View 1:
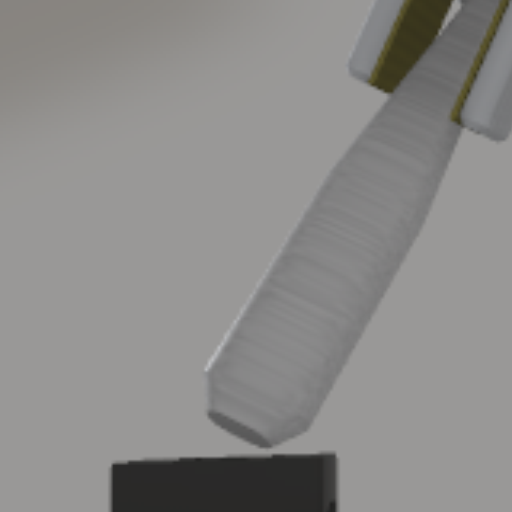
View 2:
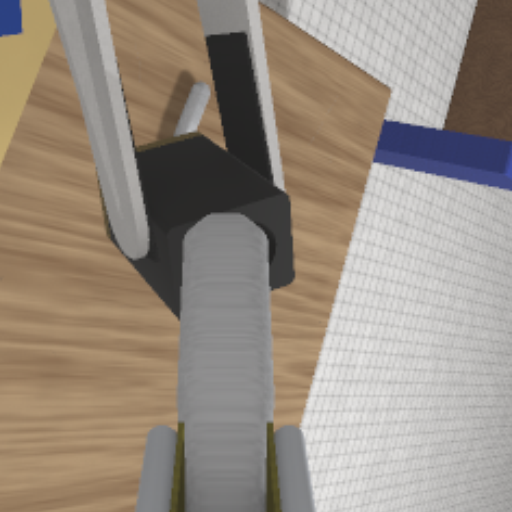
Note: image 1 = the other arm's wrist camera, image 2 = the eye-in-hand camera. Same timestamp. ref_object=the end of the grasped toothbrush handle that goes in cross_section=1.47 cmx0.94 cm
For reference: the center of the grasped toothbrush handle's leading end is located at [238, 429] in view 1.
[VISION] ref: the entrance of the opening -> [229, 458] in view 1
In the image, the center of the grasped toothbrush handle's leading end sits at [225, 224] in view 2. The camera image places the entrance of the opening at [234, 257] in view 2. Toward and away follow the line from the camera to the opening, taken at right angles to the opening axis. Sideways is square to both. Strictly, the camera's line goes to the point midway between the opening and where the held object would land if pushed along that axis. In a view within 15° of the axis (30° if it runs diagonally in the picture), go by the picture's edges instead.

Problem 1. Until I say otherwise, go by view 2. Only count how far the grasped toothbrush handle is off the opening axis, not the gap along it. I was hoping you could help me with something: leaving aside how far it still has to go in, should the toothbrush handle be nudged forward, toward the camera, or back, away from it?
back
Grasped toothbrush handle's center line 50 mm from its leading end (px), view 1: [423, 117]
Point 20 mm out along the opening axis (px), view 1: [230, 297]
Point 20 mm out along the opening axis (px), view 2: [288, 307]
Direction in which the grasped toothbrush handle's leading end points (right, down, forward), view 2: [0.00, -0.70, 0.71]
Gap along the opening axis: 3.4 mm
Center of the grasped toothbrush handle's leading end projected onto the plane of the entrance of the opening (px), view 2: [217, 216]
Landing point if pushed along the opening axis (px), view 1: [238, 459]
